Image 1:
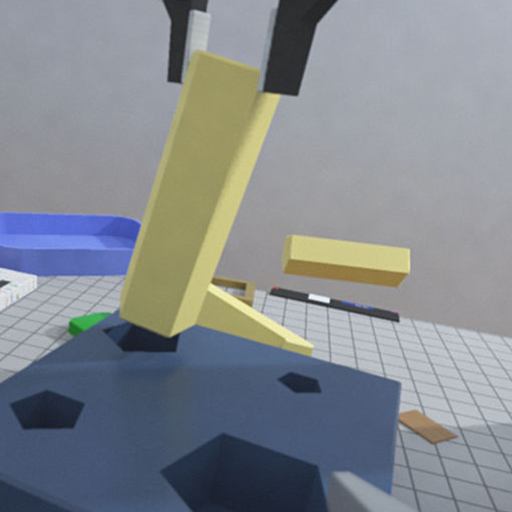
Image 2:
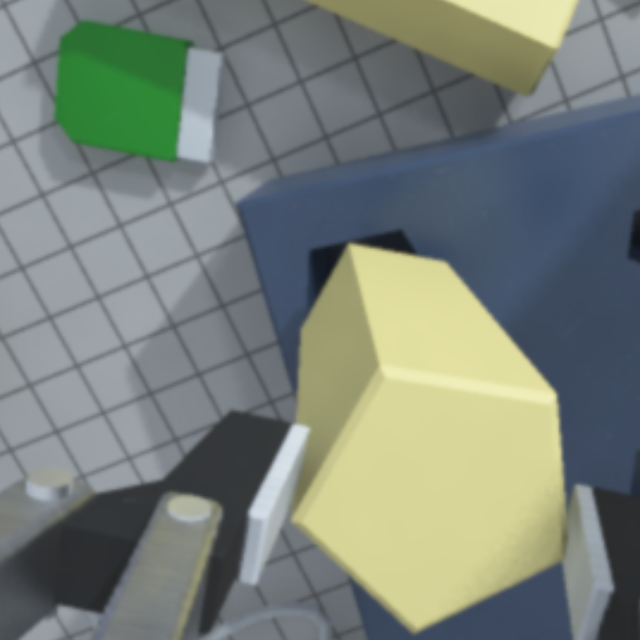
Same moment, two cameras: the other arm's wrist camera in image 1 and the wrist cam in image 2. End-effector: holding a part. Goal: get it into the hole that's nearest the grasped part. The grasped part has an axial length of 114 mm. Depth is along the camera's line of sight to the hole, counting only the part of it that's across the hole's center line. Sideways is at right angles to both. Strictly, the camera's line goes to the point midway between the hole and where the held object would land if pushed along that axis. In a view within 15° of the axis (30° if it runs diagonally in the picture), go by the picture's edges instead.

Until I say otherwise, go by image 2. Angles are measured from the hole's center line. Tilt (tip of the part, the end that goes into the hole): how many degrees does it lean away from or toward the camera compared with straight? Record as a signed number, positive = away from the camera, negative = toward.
8°

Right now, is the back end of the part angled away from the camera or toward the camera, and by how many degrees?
Toward the camera, 8 degrees

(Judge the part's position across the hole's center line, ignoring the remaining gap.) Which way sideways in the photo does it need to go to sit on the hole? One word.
left

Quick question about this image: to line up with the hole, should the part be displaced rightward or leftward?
It should be displaced leftward.

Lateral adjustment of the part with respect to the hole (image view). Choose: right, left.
Left

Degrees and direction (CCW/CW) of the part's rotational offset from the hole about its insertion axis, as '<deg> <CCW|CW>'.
26 CW

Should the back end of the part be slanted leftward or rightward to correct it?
It should be slanted leftward.

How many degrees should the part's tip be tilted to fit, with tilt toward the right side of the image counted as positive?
8°

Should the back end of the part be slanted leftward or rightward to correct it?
It should be slanted leftward.
